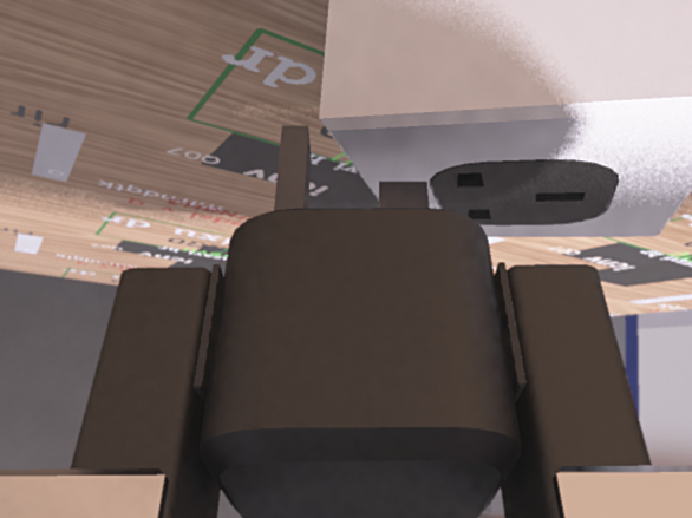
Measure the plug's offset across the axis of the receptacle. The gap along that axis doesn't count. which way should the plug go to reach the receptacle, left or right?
right
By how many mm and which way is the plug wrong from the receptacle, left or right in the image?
30 mm left
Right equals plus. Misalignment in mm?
-30 mm
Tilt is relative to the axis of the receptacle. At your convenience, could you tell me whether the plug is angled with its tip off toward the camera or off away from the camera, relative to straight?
Away
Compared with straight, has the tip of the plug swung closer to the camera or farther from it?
farther
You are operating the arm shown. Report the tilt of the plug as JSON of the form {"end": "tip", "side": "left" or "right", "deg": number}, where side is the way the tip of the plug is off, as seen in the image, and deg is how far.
{"end": "tip", "side": "left", "deg": 7}
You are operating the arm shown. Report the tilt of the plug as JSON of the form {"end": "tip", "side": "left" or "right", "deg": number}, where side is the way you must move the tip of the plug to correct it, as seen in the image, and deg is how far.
{"end": "tip", "side": "right", "deg": 7}
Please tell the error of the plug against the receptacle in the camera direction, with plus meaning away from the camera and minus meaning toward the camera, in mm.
-24 mm
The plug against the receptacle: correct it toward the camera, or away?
away
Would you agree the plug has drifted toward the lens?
Yes
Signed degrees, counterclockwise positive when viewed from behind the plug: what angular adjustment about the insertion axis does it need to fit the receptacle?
+14
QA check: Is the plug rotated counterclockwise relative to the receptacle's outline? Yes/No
No
